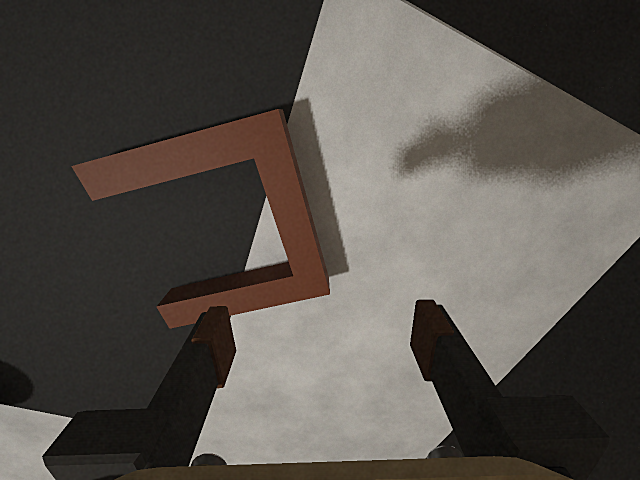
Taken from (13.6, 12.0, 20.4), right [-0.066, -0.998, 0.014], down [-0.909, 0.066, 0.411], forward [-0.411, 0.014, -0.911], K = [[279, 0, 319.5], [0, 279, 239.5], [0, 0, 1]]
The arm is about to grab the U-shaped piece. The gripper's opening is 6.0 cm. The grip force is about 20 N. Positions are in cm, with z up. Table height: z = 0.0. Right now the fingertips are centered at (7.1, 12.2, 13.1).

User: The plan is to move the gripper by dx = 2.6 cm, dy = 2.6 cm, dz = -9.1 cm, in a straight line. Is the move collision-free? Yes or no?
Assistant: Yes
